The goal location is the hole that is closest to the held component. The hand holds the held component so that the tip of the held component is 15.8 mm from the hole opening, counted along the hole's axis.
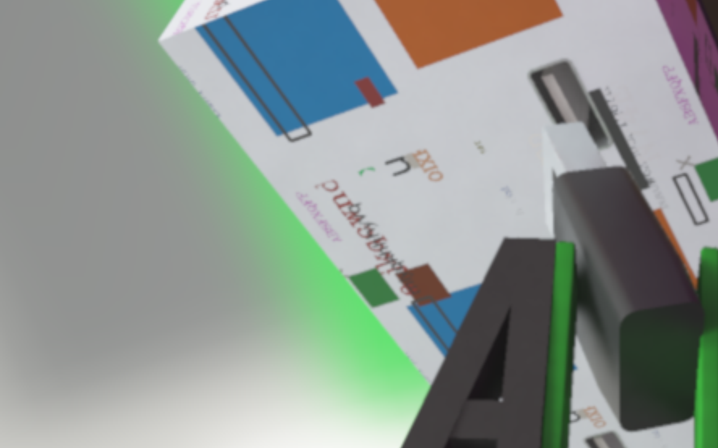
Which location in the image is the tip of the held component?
[563, 173]

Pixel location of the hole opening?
[570, 109]

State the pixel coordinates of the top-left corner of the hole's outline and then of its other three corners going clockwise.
[528, 73], [567, 59], [611, 144], [574, 156]

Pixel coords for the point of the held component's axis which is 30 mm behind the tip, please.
[642, 332]

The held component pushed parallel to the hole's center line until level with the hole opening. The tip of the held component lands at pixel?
[573, 95]

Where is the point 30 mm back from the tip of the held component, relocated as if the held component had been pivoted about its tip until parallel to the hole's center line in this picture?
[540, 370]

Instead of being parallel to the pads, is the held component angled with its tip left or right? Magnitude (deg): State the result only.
Left, 17.5°

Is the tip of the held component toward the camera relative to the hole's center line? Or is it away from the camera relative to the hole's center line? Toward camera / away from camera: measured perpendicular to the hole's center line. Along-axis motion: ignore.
Toward

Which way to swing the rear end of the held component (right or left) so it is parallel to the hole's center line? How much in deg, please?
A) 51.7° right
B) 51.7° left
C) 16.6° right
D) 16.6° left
D

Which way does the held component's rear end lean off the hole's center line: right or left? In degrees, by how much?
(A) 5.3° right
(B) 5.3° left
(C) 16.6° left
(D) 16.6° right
D

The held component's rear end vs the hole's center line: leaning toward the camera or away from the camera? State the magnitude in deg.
Toward, 9.1°

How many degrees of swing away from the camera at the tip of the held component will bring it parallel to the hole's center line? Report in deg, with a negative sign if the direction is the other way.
-9.1

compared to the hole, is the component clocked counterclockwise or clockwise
clockwise

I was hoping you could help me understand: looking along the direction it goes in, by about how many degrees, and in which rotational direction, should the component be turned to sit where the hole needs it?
24.4° counterclockwise
